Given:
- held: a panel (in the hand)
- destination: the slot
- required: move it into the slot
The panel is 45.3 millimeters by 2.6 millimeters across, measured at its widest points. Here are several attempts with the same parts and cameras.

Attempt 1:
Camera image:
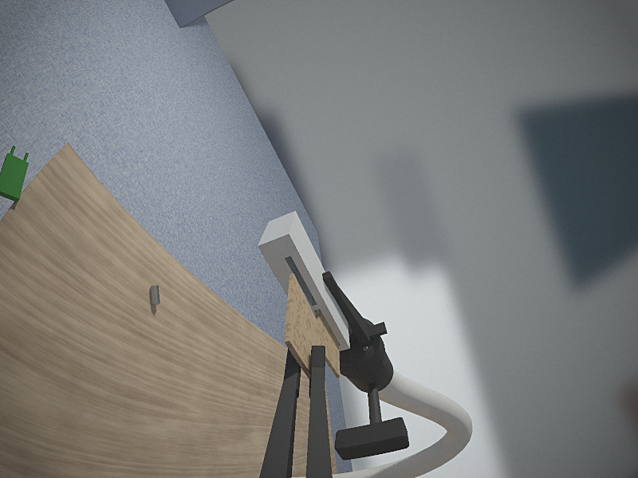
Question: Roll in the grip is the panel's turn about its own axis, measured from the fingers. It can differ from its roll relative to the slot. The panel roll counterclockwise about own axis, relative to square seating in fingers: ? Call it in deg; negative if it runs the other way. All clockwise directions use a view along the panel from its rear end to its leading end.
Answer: 20
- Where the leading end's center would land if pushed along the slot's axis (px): (306, 280)

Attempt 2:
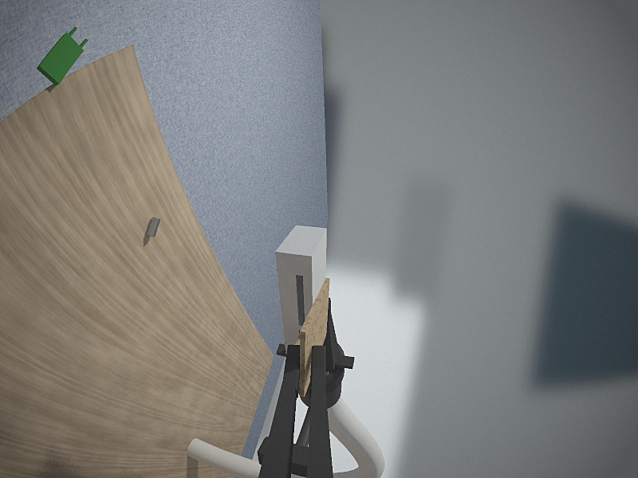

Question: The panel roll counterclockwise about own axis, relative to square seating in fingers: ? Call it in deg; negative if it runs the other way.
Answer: -2
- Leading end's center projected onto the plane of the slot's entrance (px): (328, 302)

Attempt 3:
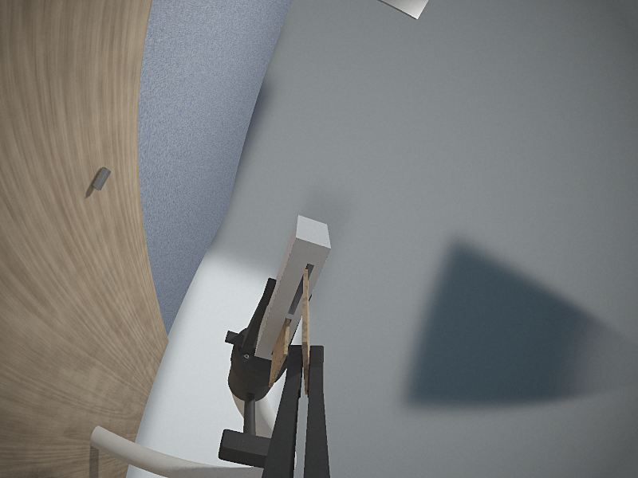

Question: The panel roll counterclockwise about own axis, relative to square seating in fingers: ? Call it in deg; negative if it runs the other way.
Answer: 0
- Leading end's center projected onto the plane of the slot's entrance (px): (306, 283)

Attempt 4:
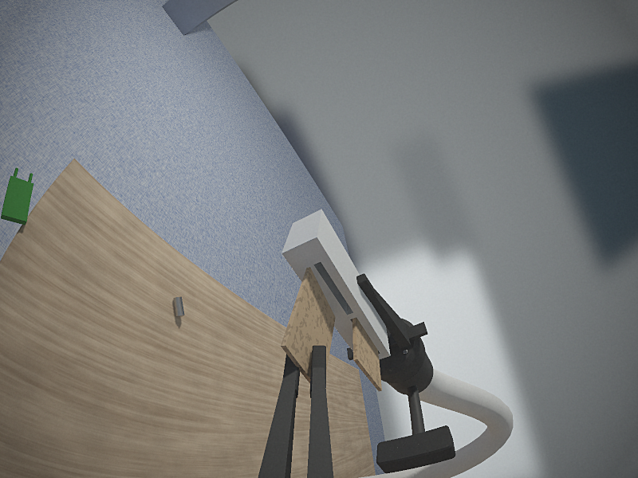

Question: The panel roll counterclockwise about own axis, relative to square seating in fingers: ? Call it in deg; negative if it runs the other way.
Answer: 22
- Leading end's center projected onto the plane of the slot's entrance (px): (322, 291)

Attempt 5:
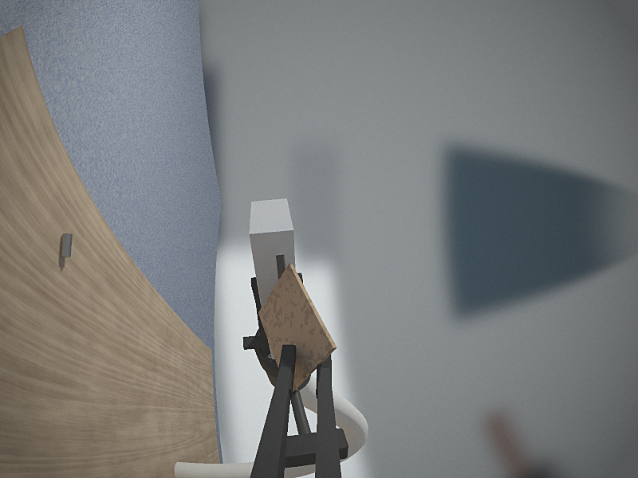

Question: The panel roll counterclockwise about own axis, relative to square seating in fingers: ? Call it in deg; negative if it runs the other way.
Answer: -34
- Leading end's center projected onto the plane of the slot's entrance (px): (273, 287)

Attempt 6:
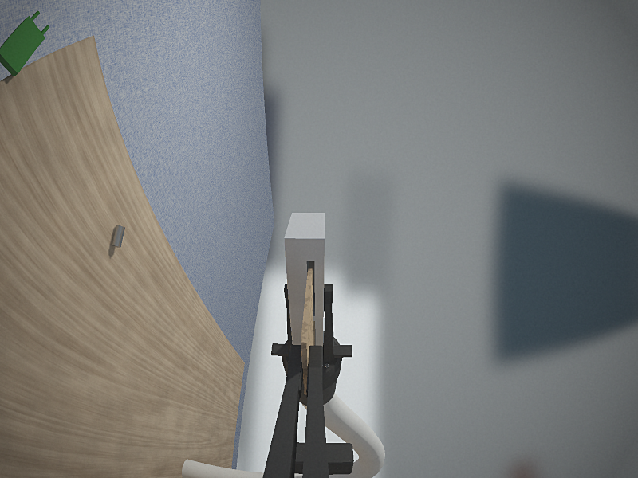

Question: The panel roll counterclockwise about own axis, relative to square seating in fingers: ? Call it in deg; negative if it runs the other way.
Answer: 0
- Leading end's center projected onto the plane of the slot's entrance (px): (311, 290)

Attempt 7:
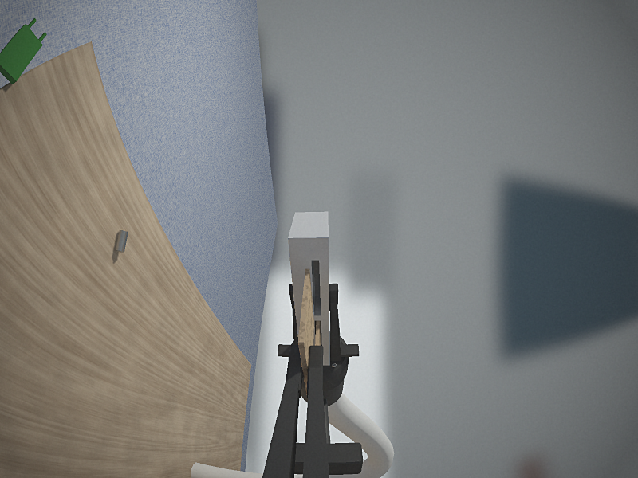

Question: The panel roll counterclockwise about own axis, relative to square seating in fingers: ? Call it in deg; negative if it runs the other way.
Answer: 3
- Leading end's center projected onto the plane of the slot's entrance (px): (310, 291)

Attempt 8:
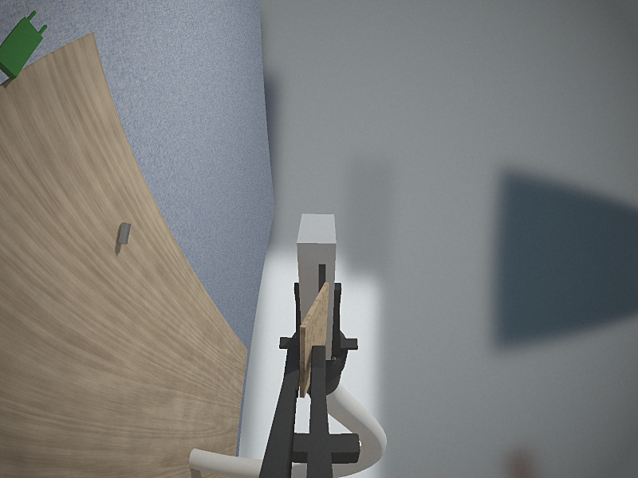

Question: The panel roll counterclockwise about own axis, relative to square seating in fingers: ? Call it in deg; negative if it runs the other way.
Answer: -2
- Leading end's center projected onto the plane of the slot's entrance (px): (325, 298)
